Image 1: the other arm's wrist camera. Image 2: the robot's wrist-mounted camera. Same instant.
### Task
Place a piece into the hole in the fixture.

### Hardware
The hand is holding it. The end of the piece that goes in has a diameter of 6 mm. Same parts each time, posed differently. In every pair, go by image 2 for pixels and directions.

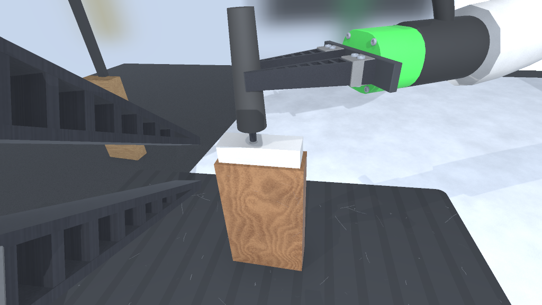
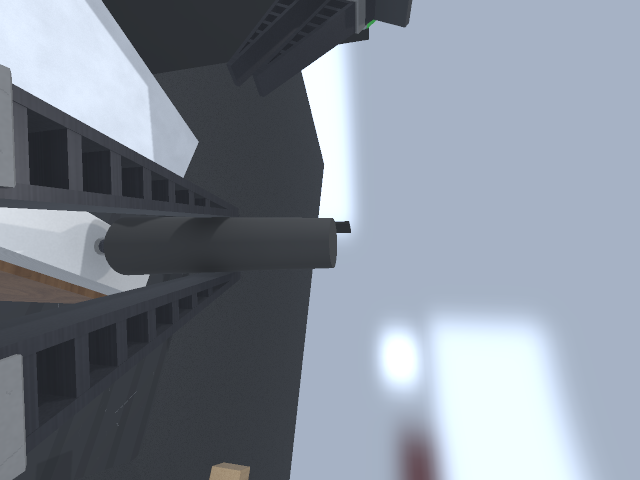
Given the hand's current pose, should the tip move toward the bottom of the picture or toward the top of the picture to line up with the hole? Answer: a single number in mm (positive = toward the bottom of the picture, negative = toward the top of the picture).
0.1
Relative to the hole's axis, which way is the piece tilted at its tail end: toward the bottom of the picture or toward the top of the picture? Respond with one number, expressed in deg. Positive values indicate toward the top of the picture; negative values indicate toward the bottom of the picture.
0.0
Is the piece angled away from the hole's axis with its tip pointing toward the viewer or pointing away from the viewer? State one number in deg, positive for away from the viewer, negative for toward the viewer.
0.0
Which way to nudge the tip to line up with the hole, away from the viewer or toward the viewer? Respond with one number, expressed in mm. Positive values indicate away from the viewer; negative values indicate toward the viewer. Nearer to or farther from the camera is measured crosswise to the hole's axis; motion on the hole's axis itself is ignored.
0.3
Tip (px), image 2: (104, 246)

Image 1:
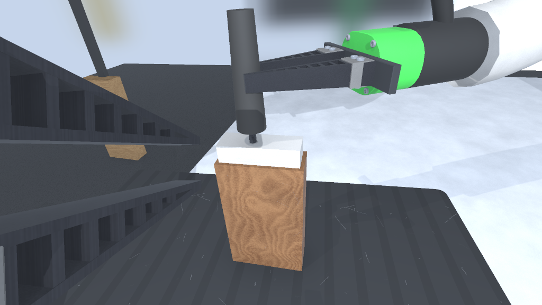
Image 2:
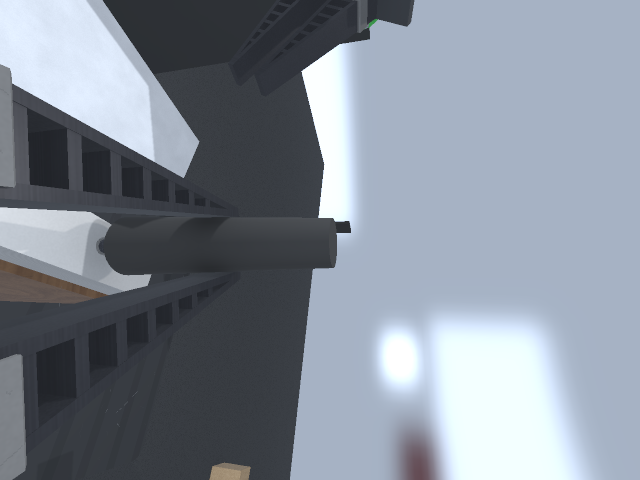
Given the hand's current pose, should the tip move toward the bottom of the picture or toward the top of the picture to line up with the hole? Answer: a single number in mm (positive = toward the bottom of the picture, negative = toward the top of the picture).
0.0
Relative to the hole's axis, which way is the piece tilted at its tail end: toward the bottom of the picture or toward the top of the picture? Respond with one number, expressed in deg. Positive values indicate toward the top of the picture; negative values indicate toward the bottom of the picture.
0.0
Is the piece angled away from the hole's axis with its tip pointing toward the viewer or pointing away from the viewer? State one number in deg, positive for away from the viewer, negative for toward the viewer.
0.0
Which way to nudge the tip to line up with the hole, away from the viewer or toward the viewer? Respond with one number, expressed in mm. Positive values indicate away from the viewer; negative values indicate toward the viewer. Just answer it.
0.0
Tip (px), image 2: (104, 246)

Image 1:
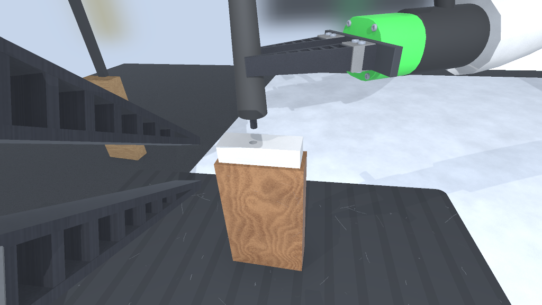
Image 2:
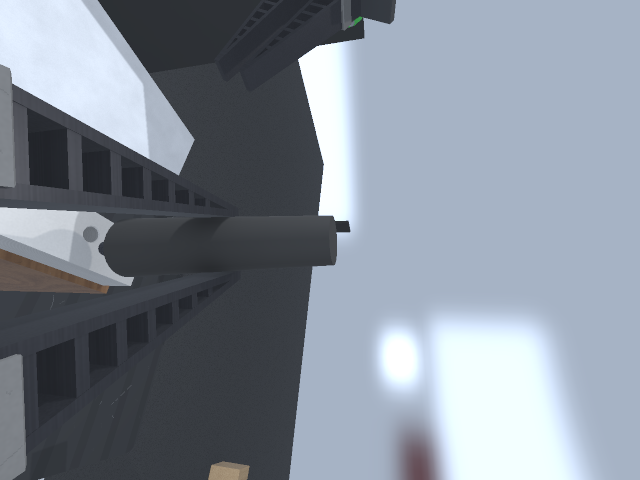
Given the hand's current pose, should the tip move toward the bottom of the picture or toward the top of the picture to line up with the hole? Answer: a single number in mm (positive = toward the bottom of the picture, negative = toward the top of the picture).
-6.1
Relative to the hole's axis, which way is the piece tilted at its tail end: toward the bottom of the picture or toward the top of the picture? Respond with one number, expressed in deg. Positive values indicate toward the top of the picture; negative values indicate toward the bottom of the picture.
1.1
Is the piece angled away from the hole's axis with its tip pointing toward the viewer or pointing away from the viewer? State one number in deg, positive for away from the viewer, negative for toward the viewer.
-0.2
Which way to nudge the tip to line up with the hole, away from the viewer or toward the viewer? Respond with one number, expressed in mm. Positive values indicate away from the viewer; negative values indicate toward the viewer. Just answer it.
2.8
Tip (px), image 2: (104, 248)

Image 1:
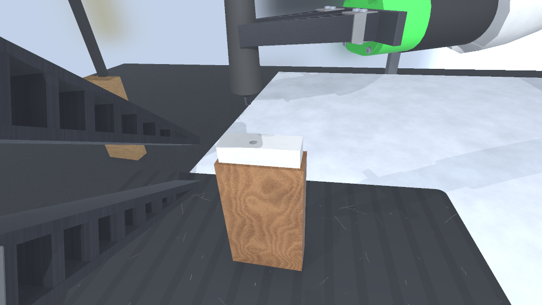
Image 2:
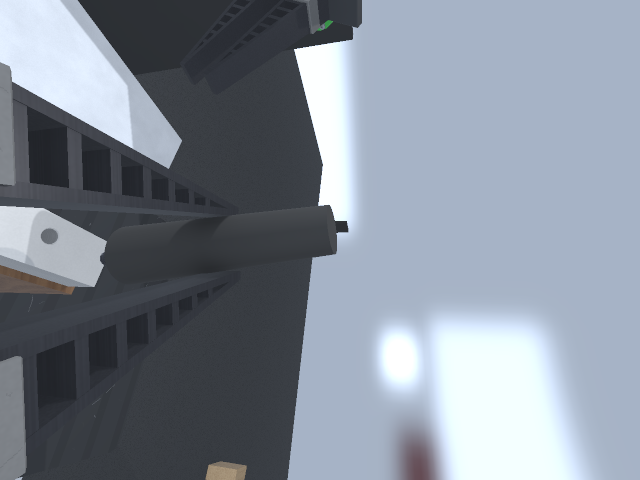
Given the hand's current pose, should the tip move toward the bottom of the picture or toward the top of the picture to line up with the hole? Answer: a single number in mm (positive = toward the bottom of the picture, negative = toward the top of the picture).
-9.9
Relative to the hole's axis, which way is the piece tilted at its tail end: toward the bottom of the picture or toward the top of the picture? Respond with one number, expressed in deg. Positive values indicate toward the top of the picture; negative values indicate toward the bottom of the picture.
5.9
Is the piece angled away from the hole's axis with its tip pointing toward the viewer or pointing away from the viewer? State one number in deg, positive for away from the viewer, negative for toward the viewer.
0.5
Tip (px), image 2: (106, 258)
